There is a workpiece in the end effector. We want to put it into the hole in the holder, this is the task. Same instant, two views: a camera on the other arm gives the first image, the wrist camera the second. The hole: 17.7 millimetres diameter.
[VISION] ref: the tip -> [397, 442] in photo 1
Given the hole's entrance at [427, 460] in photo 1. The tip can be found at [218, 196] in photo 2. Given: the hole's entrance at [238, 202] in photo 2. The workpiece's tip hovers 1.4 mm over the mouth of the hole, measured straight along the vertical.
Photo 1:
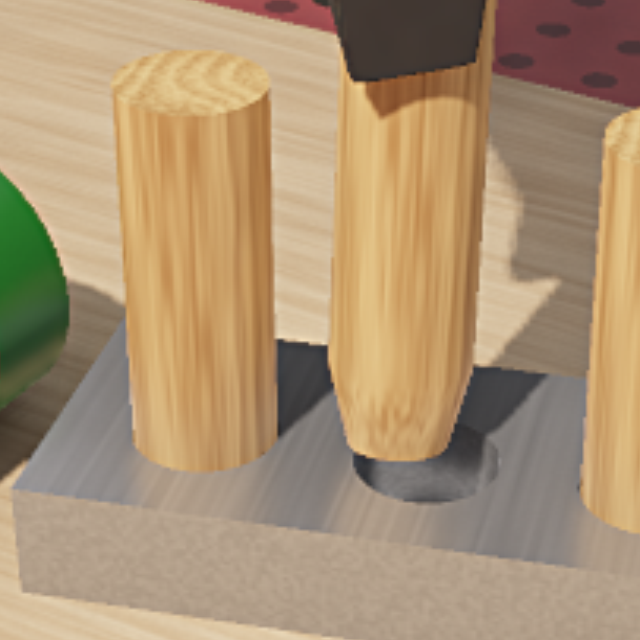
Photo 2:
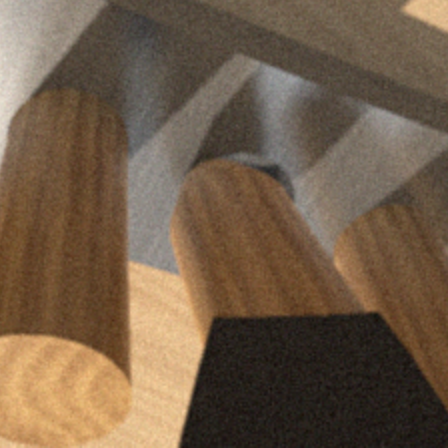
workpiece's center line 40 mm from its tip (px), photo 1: [413, 117]
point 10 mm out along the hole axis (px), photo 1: [428, 390]
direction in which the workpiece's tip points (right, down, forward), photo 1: [-0.07, 0.94, 0.33]
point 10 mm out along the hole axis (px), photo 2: [247, 243]
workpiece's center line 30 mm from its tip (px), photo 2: [267, 300]
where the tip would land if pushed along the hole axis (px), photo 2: [217, 190]
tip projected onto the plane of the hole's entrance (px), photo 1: [397, 451]

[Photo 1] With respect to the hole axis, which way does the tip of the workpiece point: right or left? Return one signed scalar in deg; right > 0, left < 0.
-1.8

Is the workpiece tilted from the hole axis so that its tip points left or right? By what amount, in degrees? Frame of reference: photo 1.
left, 1.8°

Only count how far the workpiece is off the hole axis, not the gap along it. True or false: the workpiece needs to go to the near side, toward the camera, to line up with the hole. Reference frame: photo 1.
True

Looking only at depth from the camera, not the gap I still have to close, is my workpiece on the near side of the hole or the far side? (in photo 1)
It's on the far side.

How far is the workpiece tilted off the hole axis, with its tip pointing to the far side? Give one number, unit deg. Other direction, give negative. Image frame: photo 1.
-12.2

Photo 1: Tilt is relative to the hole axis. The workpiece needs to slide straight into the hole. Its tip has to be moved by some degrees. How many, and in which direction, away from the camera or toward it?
12.2 degrees, away from the camera.

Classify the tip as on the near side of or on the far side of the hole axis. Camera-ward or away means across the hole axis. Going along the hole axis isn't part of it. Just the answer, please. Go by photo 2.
near side
